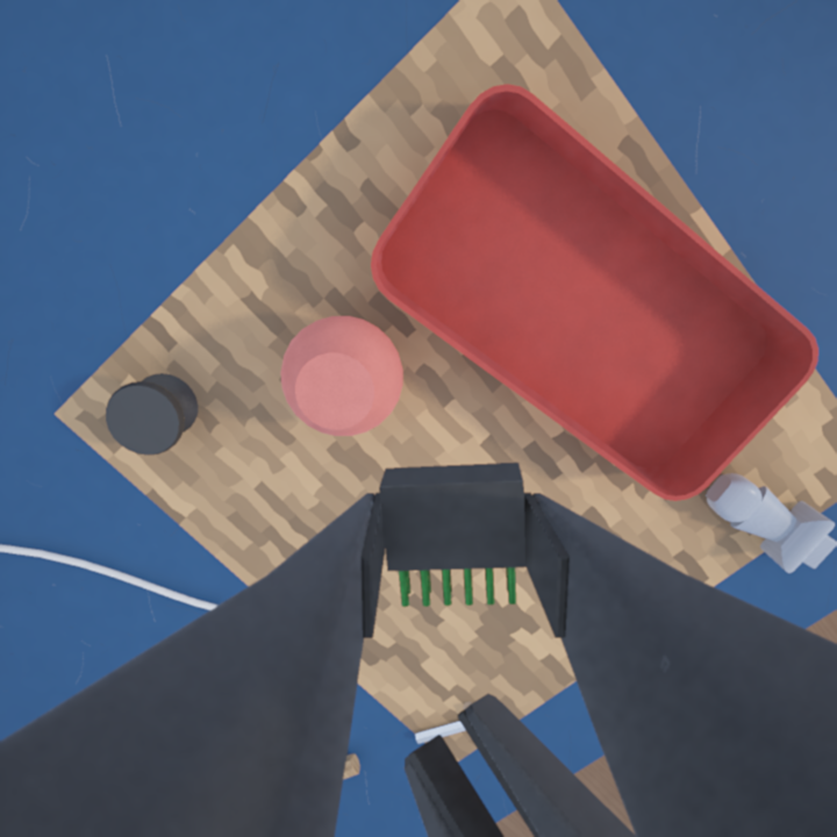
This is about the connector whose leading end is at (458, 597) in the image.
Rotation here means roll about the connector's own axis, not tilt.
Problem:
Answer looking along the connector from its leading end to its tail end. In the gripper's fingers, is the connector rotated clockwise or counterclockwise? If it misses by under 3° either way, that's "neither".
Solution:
counterclockwise
